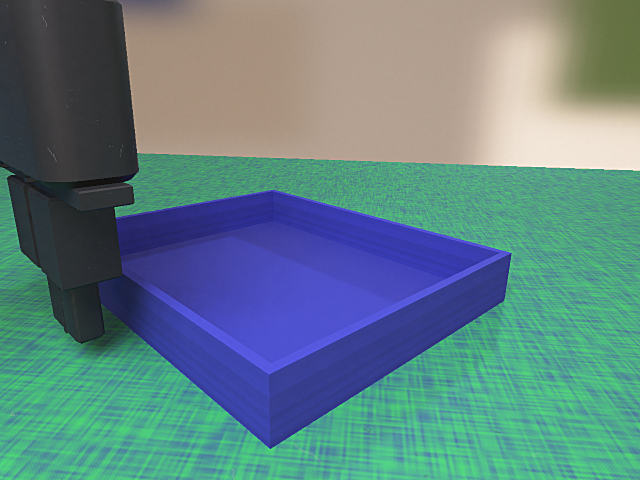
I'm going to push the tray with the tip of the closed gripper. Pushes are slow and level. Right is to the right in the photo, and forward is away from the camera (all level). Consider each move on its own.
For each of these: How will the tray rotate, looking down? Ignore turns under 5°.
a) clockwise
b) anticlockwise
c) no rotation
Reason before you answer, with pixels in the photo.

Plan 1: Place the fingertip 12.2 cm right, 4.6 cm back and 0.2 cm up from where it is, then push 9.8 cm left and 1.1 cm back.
Center of mass: (272, 273)
Path: (402, 402) to (67, 422)
Looking along the push, its line passes 11.7 cm left of the center of mass.
Pushing on the left turns it clockwise.
Answer: a

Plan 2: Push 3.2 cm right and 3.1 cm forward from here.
Center of mass: (272, 273)
Path: (79, 328) to (182, 296)
Looking along the push, its line passes 0.2 cm left of the center of mass.
That leaves almost no lever to turn it.
Answer: c

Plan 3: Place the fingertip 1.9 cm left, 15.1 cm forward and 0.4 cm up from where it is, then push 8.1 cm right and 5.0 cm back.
Center of mass: (272, 273)
Path: (154, 215) to (262, 240)
Looking along the push, its line passes 2.4 cm left of the center of mass.
Pushing on the left turns it clockwise.
Answer: a

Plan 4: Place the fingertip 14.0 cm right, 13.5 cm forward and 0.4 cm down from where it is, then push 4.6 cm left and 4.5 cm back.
Center of mass: (272, 273)
Path: (384, 238) to (315, 261)
Looking along the push, its line passes 0.2 cm right of the center of mass.
That leaves almost no lever to turn it.
Answer: c

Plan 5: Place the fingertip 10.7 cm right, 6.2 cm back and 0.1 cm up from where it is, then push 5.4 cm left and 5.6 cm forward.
Center of mass: (272, 273)
Path: (359, 443) to (208, 337)
Looking along the push, its line passes 6.4 cm left of the center of mass.
Pushing on the left turns it clockwise.
Answer: a

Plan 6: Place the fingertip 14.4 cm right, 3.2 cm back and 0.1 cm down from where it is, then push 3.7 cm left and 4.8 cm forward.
Center of mass: (272, 273)
Path: (459, 384) to (344, 316)
Looking along the push, its line passes 0.2 cm left of the center of mass.
That leaves almost no lever to turn it.
Answer: c

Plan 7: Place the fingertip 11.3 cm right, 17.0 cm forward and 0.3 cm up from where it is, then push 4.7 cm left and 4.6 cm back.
Center of mass: (272, 273)
Path: (343, 214) to (273, 231)
Looking along the push, its line passes 4.5 cm right of the center of mass.
Pushing on the right turns it counterclockwise.
Answer: b

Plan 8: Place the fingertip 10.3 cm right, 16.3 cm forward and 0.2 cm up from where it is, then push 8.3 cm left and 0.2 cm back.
Center of mass: (272, 273)
Path: (329, 217) to (214, 216)
Looking along the push, its line passes 9.6 cm right of the center of mass.
Pushing on the right turns it counterclockwise.
Answer: b
